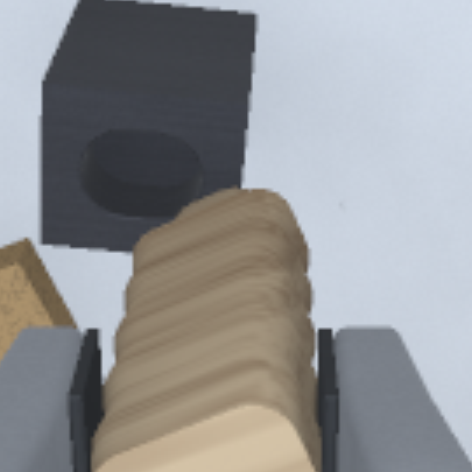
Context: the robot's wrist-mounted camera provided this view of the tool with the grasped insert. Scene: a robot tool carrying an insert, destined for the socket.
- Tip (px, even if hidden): (223, 229)
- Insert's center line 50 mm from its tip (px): (213, 372)
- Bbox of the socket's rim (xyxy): [81, 131, 201, 219]
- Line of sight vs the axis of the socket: 24.1°
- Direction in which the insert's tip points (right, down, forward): [0.00, -0.48, 0.88]
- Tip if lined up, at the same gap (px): (140, 178)
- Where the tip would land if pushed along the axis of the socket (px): (223, 226)
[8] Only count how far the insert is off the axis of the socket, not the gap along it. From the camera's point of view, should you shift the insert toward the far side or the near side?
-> The near side
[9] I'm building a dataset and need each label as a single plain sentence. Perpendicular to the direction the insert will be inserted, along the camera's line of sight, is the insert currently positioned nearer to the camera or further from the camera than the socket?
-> It is positioned further from the camera.
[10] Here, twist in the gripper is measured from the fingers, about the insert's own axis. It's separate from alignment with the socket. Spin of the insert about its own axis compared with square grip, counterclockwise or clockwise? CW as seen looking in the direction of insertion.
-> Counterclockwise
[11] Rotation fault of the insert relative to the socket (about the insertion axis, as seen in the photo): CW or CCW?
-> CCW
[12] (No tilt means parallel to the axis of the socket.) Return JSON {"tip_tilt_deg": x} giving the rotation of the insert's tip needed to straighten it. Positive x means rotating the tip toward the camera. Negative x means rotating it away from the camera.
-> {"tip_tilt_deg": 5.4}
